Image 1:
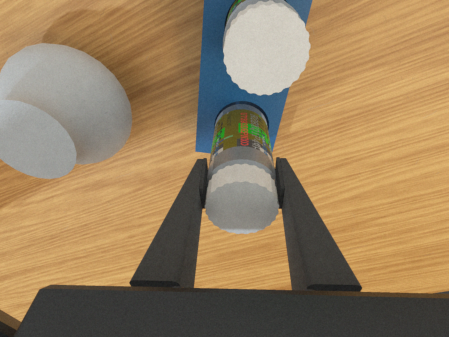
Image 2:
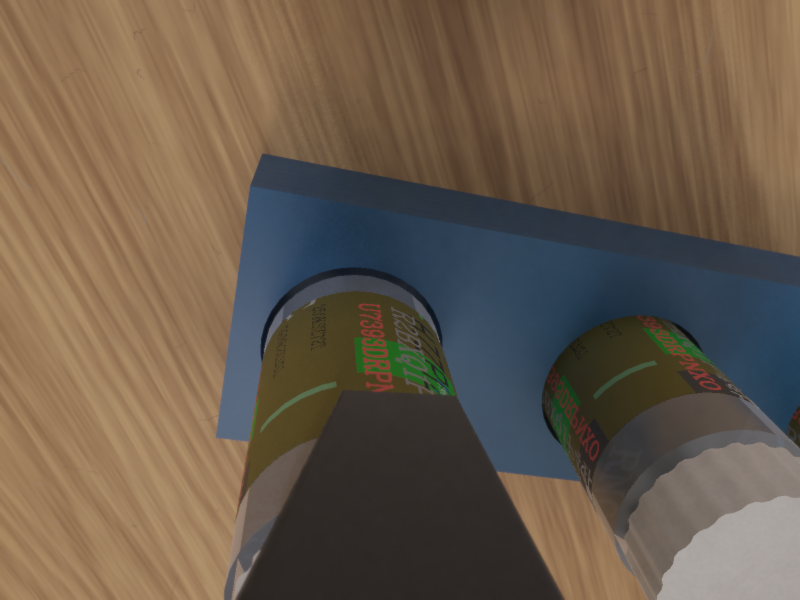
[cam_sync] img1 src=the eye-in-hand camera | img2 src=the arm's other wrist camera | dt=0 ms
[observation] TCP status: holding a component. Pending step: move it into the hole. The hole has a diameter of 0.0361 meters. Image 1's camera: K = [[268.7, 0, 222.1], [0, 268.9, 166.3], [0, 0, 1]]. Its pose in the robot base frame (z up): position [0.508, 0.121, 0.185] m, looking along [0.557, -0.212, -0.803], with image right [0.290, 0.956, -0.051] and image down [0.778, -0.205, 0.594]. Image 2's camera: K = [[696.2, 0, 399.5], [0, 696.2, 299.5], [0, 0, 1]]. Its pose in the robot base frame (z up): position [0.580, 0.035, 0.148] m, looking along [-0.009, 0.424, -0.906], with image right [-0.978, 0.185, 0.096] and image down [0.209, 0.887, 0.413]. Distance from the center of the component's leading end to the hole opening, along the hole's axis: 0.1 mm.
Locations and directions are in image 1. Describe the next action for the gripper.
It's lined up and straight, so push it straight in.
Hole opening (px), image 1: x=241, y=126
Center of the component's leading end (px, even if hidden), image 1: x=240, y=127
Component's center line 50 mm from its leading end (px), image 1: x=241, y=173
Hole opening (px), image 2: x=352, y=351
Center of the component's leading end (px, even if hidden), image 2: x=352, y=350
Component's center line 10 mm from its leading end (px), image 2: x=354, y=376
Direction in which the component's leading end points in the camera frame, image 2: [-0.10, -0.41, 0.91]
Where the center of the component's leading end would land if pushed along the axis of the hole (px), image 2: x=352, y=350
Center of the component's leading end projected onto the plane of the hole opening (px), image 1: x=240, y=126
